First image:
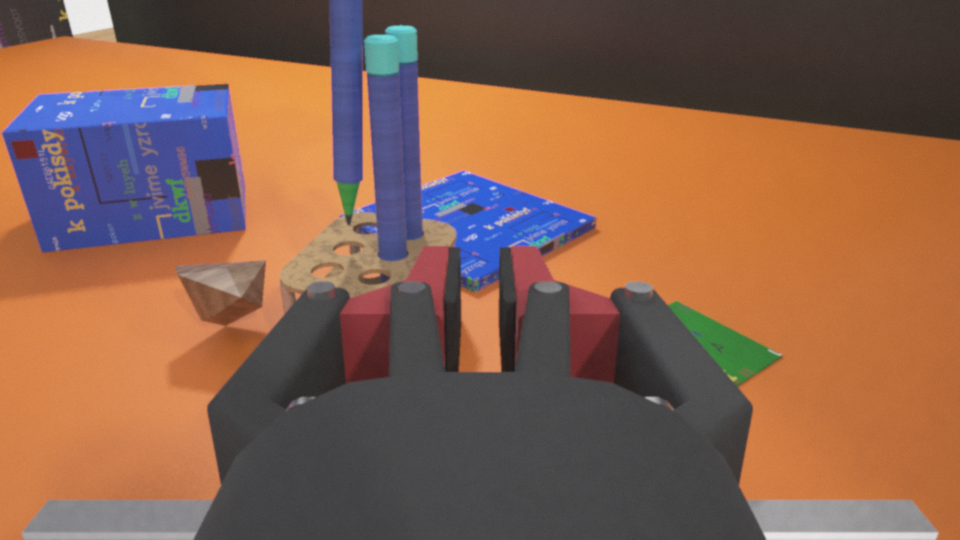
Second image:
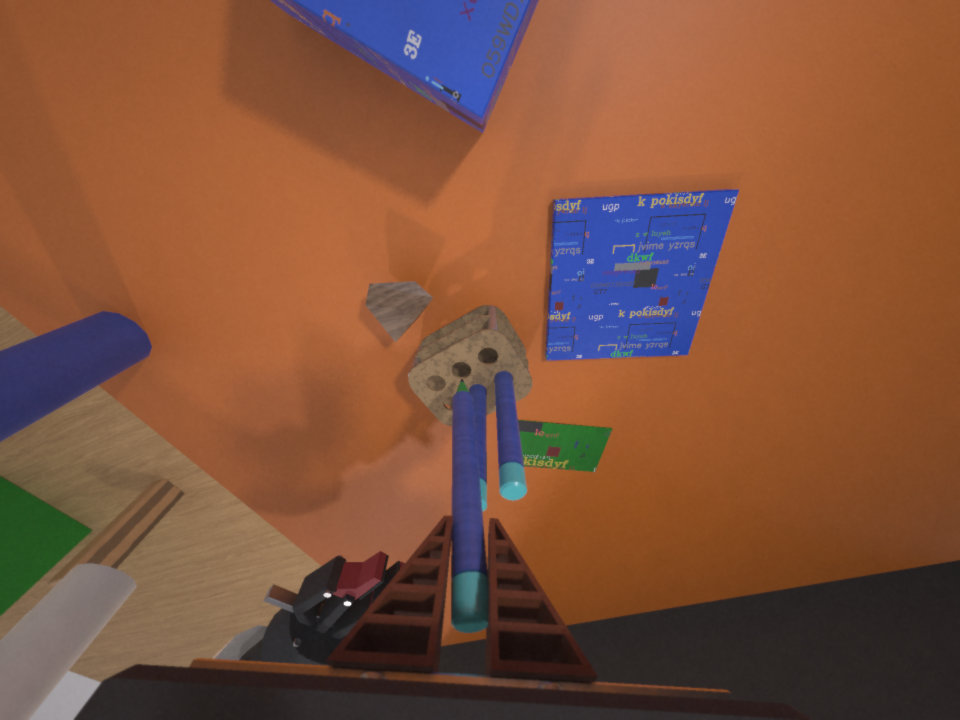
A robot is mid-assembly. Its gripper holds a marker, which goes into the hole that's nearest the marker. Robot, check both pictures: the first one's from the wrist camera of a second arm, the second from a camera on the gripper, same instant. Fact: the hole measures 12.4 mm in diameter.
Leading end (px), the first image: (348, 224)
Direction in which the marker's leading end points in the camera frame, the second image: [-0.07, -0.51, 0.86]
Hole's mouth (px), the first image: (348, 247)
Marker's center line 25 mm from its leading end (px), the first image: (348, 164)
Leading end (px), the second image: (462, 379)
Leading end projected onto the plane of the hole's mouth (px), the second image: (463, 370)
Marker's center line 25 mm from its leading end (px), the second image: (463, 406)
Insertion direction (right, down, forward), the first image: [-0.01, 0.87, 0.49]
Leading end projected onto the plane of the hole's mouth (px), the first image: (350, 247)
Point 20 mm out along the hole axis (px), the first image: (344, 202)
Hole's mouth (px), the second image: (461, 370)
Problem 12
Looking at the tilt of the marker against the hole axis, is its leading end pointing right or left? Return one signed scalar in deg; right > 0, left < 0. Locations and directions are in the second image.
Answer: -5
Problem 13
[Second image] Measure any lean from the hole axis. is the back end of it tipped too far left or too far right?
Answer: right
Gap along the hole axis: 9.9 mm
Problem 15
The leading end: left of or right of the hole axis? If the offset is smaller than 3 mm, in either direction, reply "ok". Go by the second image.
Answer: ok
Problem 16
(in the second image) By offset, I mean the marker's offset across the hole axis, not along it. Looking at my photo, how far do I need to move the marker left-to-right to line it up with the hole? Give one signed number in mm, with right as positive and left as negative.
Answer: -1.0 mm
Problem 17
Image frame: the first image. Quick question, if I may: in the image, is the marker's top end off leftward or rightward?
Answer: It is off 4° rightward.
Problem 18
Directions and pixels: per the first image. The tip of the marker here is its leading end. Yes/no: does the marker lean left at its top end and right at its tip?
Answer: no
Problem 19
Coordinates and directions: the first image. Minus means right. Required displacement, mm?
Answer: 0.9 mm
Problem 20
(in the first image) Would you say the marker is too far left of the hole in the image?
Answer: No
